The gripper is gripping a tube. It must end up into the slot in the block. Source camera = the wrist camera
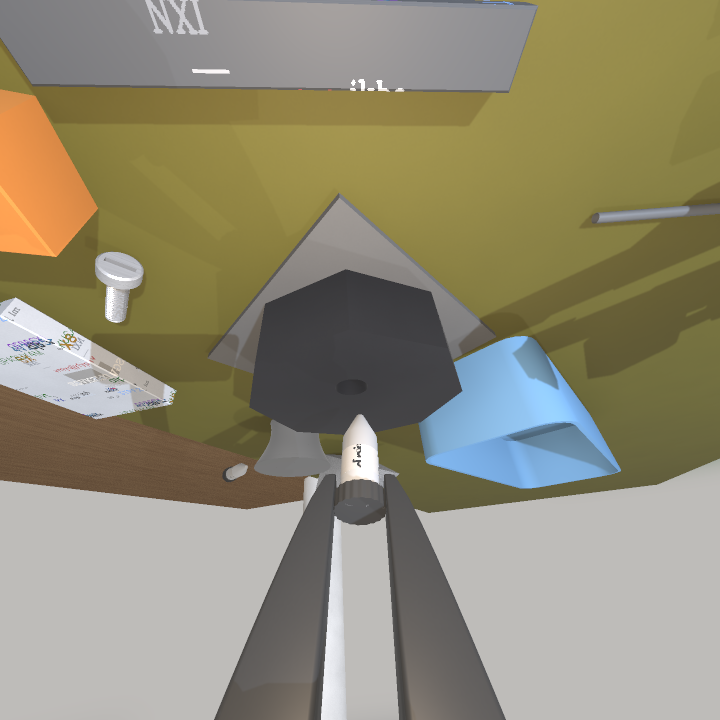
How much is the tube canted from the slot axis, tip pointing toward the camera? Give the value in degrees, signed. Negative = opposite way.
-21

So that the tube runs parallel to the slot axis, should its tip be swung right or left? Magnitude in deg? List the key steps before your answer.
Tip at (359, 417)
30 mm back along its center line: (359, 470)
If it were straight, that would be at (364, 481)
The difference has a component of 4.0 px left
At about 2.36 px/mm, that's 4.0 / 2.36 = 1.7 mm
Its back end leans asin(1.7 / 30) = 3° that way, so its tip points right
Final answer: Left, 3 degrees

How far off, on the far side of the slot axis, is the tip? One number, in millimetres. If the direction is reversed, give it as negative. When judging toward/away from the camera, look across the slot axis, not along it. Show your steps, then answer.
Tip at (359, 417), slot at (351, 387)
Gap along the axis ≈ 15.3 mm
Pushed straight in, it lands at (358, 390)
Its miss has a component of 2.8 px away from the camera
Scale that way ≈ 0.92 px/mm
Offset = 2.8 / 0.92 = 3.0 mm
Final answer: 3.0
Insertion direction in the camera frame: [-0.07, -0.82, 0.56]
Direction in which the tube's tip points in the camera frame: [0.00, -0.56, 0.83]
